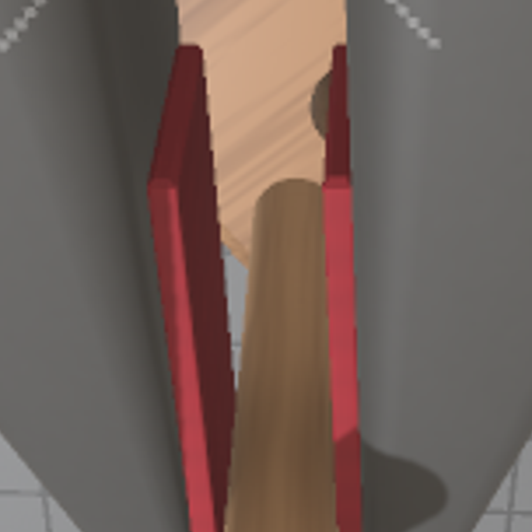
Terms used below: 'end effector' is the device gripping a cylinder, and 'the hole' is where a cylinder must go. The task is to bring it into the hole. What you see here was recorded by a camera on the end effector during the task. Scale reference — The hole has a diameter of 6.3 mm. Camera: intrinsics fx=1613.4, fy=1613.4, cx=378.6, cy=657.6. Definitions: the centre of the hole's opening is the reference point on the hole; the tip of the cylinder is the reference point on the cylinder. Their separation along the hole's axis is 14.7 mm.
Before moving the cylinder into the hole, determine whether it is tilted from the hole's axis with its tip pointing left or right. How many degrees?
Left, 1.6°
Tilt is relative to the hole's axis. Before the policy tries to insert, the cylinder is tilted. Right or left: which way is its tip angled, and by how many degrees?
Left, 1.6 degrees
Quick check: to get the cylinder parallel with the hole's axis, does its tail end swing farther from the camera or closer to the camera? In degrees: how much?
Farther, 4.7°
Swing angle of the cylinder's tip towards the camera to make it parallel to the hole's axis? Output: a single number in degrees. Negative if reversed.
4.7
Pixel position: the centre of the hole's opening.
(358, 108)
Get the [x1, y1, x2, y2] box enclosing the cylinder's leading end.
[252, 178, 339, 260]
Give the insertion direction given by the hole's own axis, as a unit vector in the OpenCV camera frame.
[0.01, -0.70, 0.72]
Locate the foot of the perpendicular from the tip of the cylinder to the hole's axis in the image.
(352, 222)
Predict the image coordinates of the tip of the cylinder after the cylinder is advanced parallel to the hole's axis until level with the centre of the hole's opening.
(308, 105)
